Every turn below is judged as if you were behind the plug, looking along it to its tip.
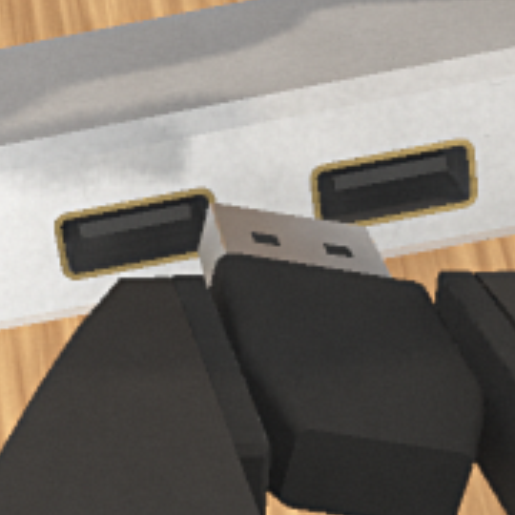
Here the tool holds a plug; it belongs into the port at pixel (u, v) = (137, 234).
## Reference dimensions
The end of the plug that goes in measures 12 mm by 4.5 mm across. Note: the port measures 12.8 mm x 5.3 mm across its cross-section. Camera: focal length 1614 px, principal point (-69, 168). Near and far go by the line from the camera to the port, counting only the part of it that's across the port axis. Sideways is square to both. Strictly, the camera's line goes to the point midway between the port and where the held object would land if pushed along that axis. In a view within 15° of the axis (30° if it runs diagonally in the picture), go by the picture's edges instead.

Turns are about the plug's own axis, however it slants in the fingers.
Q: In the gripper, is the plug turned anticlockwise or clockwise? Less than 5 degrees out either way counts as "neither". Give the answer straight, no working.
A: Clockwise
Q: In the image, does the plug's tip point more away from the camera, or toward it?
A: Away
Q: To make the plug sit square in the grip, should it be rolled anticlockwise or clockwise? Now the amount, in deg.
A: Anticlockwise, 10 degrees
